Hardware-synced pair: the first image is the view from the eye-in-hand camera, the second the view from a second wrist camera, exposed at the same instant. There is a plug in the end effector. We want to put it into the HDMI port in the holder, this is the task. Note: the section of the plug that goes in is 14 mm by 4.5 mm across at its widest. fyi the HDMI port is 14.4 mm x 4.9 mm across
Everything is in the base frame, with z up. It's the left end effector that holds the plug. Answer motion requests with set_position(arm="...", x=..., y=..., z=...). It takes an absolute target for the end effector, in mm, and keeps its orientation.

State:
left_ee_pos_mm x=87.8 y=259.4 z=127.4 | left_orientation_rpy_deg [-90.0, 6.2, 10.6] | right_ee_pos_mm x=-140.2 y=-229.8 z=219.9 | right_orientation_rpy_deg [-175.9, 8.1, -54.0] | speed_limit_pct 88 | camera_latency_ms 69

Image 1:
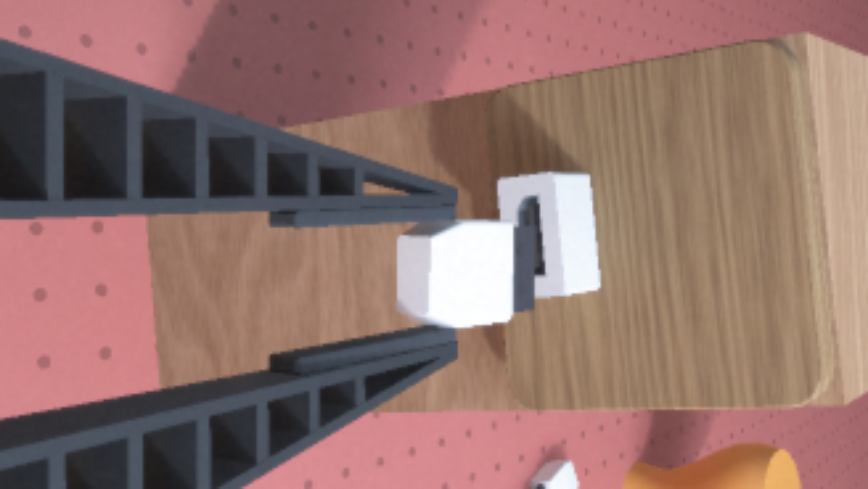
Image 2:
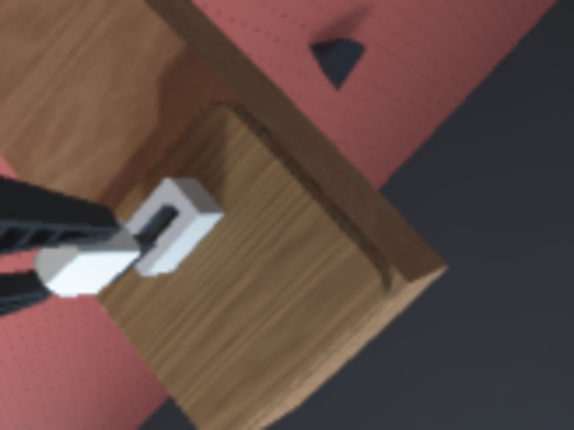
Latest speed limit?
88%
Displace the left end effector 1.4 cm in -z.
set_position(arm="left", x=87.8, y=259.4, z=113.4)
